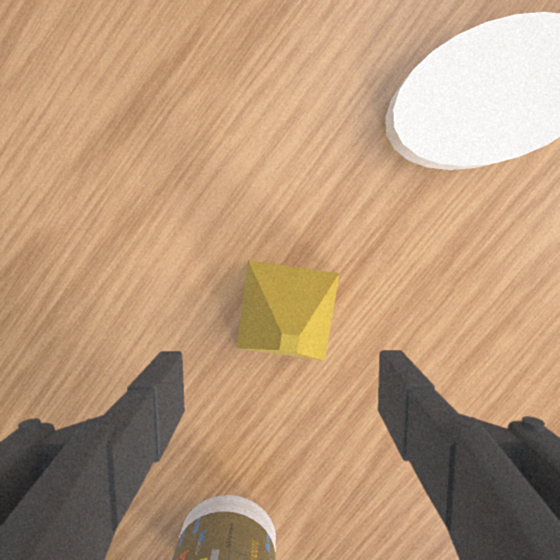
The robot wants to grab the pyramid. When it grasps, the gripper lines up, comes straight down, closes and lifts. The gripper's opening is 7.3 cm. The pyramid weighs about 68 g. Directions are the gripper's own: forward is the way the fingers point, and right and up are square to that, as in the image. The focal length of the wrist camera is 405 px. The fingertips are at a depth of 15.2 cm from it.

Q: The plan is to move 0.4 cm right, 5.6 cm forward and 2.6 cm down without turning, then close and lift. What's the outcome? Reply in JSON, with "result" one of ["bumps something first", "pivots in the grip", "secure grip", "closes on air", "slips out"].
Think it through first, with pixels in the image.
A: Open fingertips: (219, 387) and (359, 387)
Their height above the table: 3.9 cm
Way in: clear.
Between the pads: nothing. They close 0.6 cm to the side of it.
Answer: {"result": "closes on air"}
